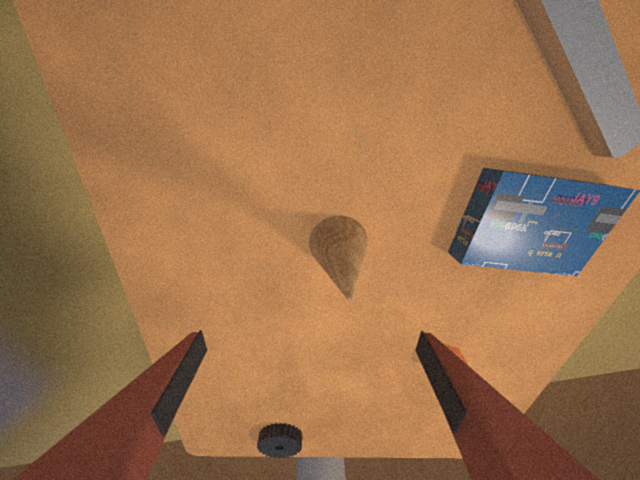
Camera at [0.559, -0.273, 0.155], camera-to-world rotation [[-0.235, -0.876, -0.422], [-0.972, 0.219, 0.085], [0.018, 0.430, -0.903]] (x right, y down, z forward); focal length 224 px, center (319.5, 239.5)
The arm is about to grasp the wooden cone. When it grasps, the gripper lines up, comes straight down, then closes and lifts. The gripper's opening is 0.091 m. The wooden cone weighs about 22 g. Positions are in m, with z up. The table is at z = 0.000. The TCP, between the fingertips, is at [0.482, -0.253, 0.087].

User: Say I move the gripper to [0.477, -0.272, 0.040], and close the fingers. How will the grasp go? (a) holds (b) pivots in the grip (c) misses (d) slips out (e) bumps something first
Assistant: a

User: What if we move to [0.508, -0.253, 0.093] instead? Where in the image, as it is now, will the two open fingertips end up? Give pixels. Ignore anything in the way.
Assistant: [163, 302] and [420, 303]

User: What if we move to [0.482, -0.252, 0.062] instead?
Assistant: [224, 301] and [396, 302]

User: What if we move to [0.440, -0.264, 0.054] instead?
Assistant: [275, 339] and [418, 340]

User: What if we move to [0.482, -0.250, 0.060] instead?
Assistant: [221, 299] and [391, 300]
